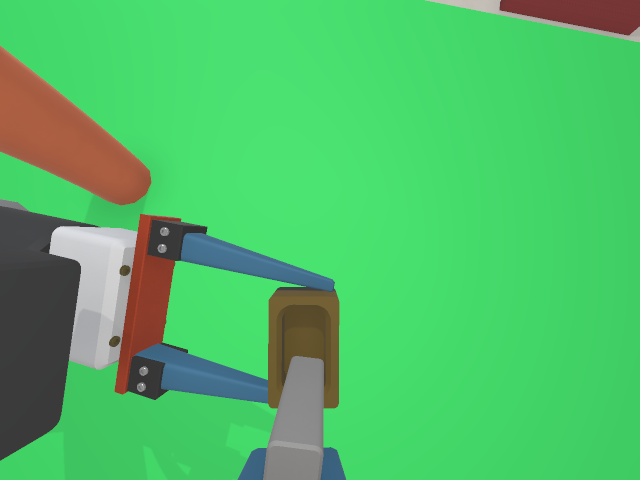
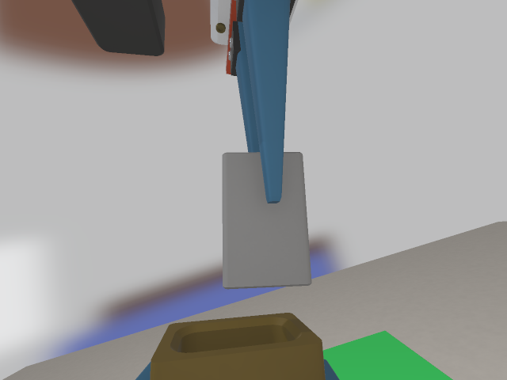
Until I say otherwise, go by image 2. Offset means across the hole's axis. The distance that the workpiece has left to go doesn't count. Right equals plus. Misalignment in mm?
10.3 mm
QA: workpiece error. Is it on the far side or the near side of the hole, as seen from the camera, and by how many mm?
Far side, 2.2 mm
